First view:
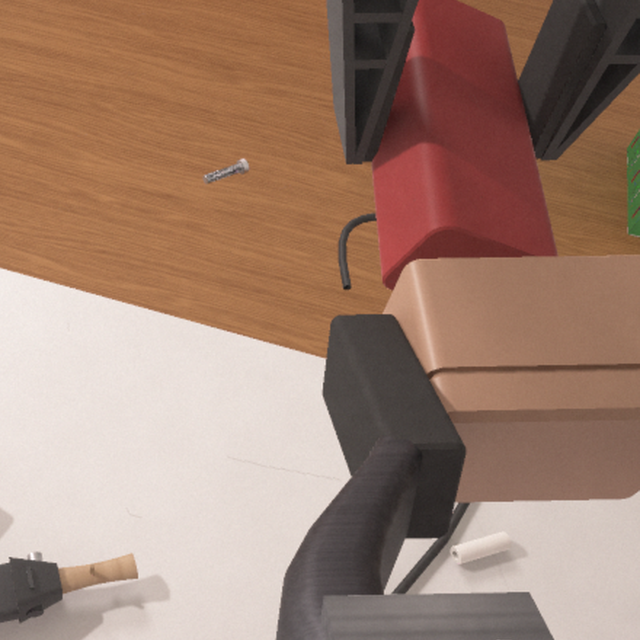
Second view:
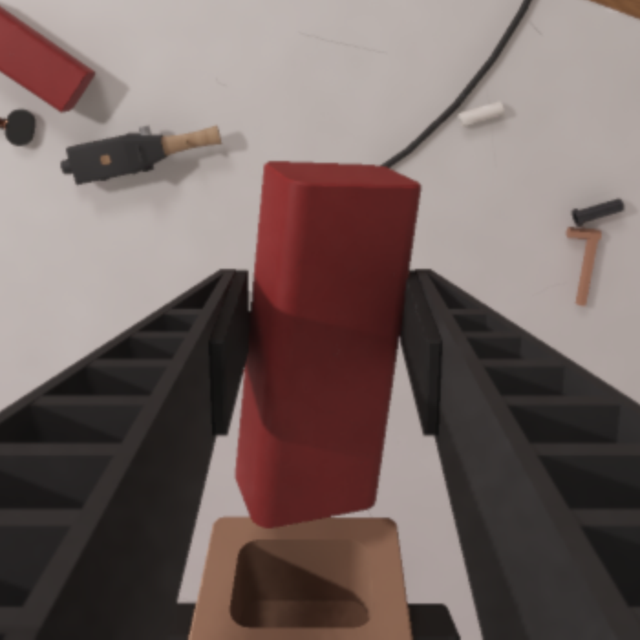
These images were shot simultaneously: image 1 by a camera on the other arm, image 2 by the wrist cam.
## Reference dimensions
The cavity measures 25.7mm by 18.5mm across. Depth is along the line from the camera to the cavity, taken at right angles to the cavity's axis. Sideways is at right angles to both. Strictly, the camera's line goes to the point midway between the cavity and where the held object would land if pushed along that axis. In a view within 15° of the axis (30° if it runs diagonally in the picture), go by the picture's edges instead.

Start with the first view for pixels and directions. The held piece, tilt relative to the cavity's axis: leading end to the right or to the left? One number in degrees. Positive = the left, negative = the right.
3
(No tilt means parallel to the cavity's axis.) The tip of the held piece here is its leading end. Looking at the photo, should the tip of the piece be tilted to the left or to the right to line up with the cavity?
To the right.
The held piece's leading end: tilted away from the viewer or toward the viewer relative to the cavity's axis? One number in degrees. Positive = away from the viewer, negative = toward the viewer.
-7
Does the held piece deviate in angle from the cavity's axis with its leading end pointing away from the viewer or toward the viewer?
Toward
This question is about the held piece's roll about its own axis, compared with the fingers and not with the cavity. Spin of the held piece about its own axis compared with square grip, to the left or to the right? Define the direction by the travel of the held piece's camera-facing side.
Right
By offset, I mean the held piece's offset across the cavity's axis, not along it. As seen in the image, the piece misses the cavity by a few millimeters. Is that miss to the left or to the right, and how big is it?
To the left, 3.9 mm
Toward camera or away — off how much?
8.4 mm away from the camera.
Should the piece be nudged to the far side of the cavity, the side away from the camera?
No
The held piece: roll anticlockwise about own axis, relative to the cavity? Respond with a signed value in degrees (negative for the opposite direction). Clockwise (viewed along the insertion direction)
22
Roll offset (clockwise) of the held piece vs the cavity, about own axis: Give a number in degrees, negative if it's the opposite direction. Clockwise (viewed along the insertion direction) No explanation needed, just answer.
-22
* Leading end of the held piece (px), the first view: [470, 278]
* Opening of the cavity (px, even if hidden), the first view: [507, 314]
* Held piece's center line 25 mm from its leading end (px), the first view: [453, 169]
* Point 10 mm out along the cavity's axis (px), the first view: [492, 259]
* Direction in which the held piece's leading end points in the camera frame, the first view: [-0.09, 0.82, -0.57]
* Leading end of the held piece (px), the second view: [304, 488]
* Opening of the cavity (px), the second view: [302, 580]
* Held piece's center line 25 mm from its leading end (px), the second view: [318, 370]
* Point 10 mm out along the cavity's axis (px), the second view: [302, 537]
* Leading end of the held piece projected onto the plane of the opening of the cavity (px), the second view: [304, 539]
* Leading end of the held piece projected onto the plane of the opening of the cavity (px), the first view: [486, 345]
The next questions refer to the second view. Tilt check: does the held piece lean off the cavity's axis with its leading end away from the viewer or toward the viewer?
Toward
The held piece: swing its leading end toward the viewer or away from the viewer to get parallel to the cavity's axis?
Away
